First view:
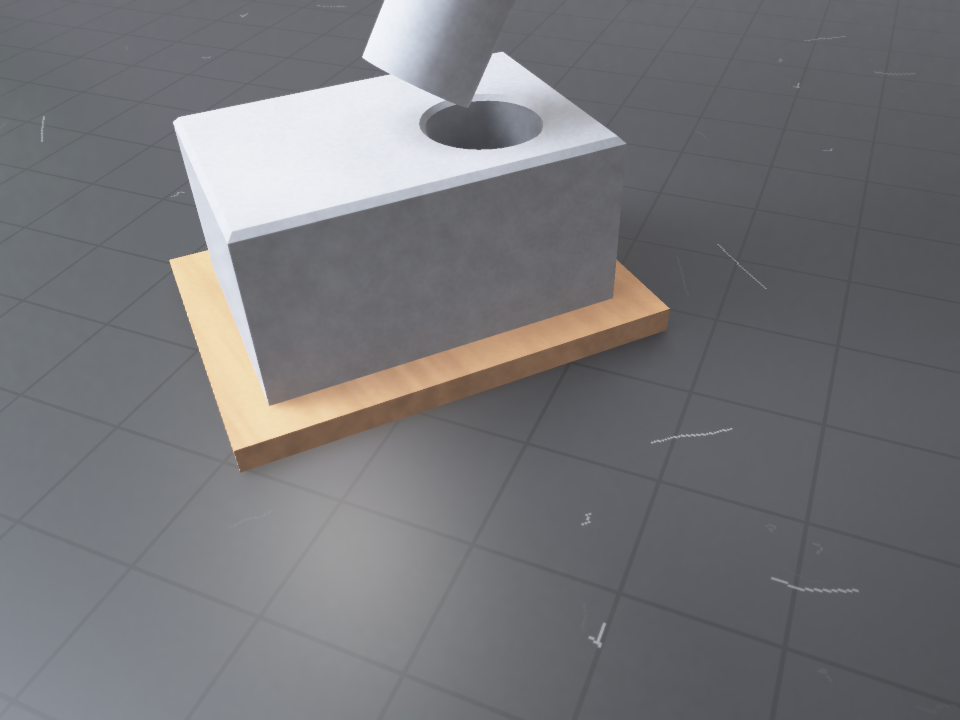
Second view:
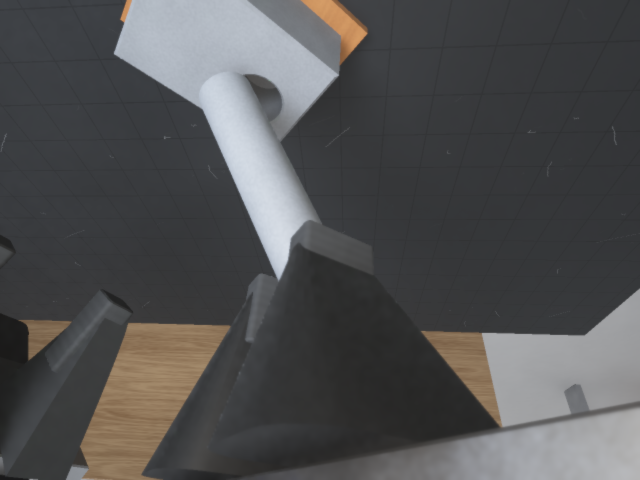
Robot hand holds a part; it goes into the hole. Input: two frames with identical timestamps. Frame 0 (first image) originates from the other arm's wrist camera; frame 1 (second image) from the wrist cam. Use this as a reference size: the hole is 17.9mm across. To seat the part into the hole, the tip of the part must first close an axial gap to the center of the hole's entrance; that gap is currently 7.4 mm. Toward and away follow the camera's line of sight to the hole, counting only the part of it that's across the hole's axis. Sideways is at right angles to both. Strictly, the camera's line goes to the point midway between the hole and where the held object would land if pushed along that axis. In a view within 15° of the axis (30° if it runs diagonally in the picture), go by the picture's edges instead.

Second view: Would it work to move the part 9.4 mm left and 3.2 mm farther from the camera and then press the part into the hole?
Not yet. That move goes the wrong way. Swing the part's tail end 33° left and 2° closer to the camera, pivoting on its tip. Move the part 9.4 mm right and 3.2 mm farther from the camera. Then push it straight in.
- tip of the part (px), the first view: (416, 82)
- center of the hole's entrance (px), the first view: (483, 120)
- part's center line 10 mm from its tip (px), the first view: (445, 13)
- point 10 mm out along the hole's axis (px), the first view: (482, 53)
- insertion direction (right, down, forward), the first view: [0.03, 0.76, 0.64]
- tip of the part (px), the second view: (225, 94)
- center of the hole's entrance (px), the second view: (255, 102)
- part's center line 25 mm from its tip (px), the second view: (255, 156)
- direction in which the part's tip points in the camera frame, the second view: [-0.43, -0.84, 0.33]
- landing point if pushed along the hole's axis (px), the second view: (230, 81)
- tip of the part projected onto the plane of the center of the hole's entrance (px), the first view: (420, 131)
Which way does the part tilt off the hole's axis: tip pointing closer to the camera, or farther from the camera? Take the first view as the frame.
closer
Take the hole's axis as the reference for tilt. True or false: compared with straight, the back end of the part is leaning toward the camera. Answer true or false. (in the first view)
false
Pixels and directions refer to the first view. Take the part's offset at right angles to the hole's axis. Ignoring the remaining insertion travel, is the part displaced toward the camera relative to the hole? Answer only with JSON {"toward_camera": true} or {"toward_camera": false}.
{"toward_camera": true}
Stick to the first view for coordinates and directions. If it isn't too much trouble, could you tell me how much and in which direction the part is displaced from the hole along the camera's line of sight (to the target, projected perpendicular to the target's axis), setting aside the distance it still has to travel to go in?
2.7 mm toward the camera
